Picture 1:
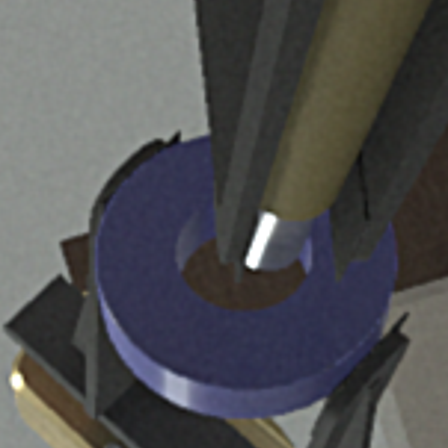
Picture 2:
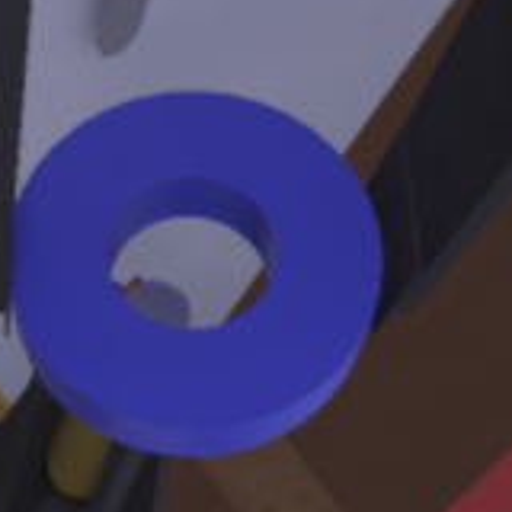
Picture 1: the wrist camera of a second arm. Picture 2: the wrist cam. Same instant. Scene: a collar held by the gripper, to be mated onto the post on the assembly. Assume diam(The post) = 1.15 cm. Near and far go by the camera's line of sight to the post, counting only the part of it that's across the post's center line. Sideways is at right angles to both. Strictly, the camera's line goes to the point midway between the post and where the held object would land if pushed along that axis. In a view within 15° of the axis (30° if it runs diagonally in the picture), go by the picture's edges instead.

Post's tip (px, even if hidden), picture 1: (266,237)
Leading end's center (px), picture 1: (243,251)
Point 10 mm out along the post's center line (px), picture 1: (256,262)
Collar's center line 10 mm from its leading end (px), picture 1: (243,280)
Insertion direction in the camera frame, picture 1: [0.03, -0.42, -0.91]
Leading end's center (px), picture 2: (188,288)
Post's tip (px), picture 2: (155,313)
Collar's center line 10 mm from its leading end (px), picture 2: (191,257)
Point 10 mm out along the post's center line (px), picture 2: (168,286)
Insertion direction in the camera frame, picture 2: [-0.08, 0.37, 0.92]
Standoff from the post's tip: 10 mm
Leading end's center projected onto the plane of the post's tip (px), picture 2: (174,314)
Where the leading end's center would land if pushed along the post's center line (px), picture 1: (252,226)

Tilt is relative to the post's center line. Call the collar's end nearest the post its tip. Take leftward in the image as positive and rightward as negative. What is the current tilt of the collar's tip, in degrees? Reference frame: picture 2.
-9°

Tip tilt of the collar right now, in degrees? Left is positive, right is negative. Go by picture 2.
-9°
